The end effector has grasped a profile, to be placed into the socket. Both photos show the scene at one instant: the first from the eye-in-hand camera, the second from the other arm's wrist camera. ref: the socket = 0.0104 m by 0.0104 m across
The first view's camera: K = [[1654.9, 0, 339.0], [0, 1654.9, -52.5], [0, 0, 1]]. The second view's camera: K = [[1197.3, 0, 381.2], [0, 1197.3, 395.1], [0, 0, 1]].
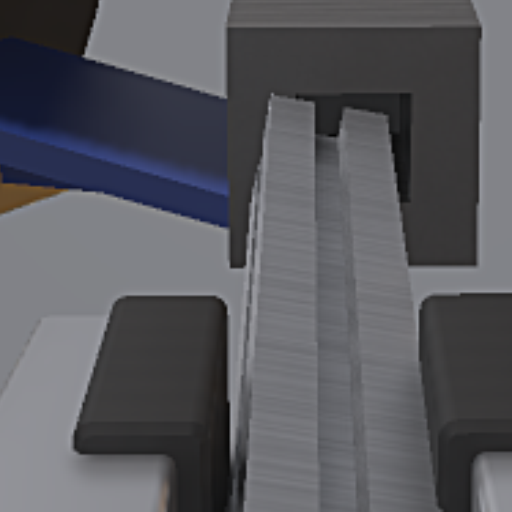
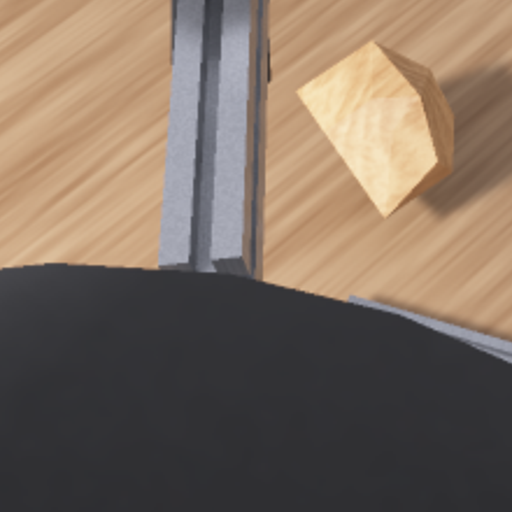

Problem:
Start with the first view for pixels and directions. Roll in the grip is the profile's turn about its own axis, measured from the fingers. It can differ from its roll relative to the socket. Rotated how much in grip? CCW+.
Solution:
-11°

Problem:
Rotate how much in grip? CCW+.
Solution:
+11°

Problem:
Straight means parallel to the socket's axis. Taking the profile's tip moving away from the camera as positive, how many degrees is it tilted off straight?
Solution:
-2°

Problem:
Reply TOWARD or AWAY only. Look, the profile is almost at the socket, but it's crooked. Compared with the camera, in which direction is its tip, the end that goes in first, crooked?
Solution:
TOWARD

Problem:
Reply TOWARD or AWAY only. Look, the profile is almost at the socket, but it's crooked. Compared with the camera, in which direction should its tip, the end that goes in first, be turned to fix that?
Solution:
AWAY

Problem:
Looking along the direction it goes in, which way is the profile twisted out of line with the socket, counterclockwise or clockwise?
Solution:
It's twisted 11° clockwise out of line.

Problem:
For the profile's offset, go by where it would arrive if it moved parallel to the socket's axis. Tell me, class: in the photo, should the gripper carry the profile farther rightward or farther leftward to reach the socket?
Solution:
It should carry it farther rightward.

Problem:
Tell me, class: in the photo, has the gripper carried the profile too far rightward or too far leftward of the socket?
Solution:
It has carried it too far leftward.

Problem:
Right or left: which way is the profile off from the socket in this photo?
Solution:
It's off to the left.

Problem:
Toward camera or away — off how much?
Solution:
2 mm toward the camera.
